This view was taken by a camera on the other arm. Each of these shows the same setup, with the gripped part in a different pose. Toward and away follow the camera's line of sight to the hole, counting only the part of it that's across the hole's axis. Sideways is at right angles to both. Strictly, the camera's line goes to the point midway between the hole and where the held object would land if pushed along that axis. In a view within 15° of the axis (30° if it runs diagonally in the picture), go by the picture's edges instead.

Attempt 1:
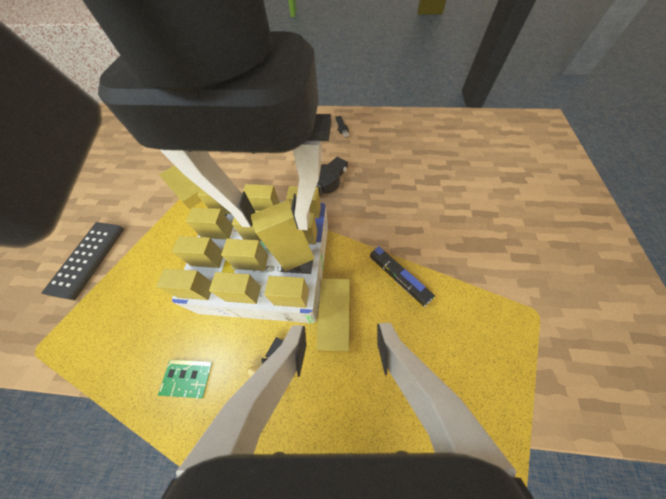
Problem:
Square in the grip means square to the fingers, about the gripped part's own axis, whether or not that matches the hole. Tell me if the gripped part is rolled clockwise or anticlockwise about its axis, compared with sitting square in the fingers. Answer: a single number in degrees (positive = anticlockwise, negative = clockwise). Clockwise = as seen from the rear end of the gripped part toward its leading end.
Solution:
+28
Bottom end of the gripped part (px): (297, 258)

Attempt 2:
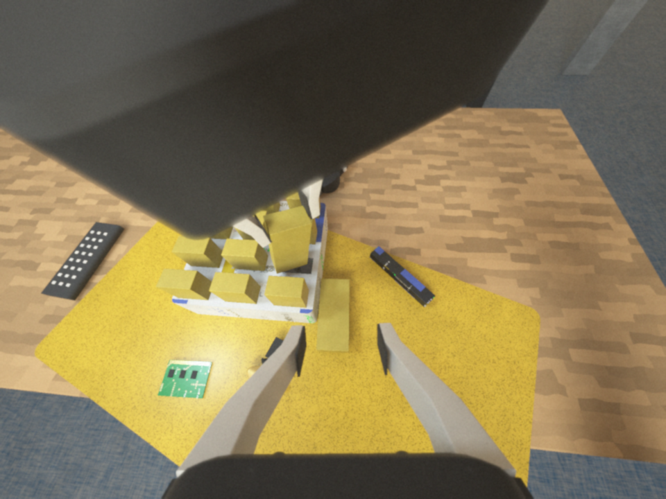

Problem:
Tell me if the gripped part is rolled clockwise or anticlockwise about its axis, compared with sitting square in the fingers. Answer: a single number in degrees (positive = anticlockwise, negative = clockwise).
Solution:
-11

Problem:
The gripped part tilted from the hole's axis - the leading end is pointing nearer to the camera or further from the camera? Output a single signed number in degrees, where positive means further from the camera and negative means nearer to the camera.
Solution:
+5
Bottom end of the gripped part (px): (289, 261)
